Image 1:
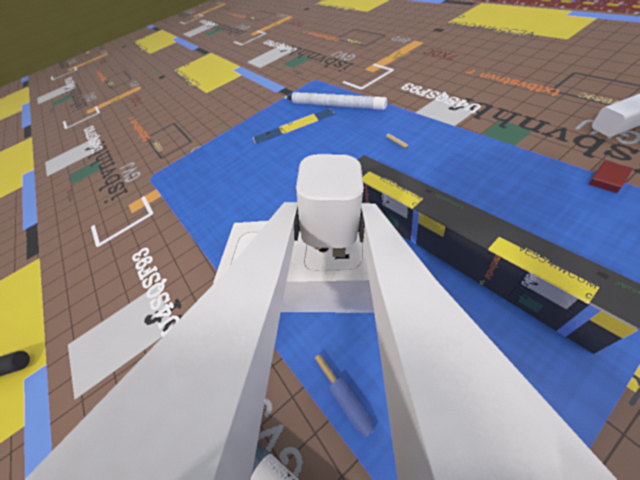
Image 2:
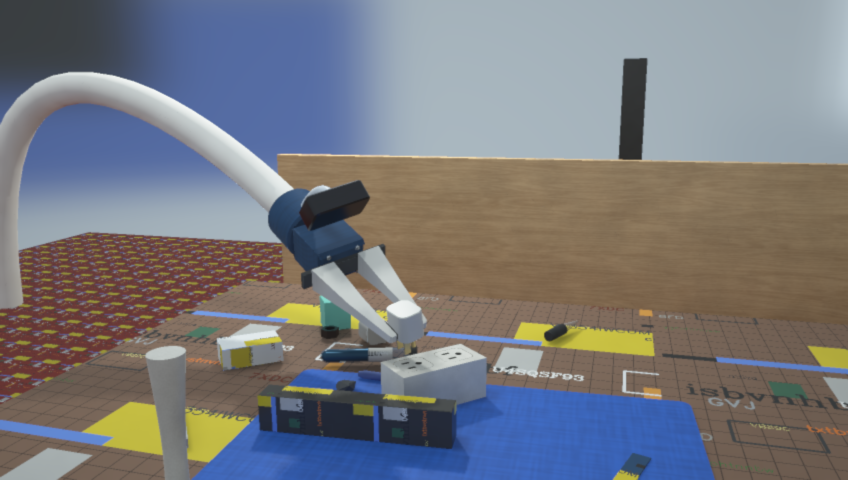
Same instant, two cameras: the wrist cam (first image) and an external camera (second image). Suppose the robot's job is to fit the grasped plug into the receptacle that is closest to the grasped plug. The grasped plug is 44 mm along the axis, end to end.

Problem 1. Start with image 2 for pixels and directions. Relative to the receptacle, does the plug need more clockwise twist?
Yes.
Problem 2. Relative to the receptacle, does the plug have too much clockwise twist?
No.
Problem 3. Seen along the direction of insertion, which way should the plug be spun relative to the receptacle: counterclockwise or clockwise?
It should be spun clockwise.
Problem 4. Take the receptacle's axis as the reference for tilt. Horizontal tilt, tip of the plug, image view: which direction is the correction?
Left
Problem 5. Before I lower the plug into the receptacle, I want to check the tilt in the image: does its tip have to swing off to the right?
No
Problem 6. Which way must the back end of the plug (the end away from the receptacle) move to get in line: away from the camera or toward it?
Away from the camera
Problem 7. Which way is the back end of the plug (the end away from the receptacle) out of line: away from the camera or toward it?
Toward it
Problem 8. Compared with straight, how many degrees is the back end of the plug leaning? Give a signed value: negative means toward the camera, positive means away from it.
-11.1°
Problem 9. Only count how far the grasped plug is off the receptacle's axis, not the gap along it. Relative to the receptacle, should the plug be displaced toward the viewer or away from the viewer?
Toward the viewer
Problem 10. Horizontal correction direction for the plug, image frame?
right
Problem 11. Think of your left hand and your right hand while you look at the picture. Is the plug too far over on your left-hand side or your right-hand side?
It's too far over on the left-hand side.
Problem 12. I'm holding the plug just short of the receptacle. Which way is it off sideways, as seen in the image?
Left.
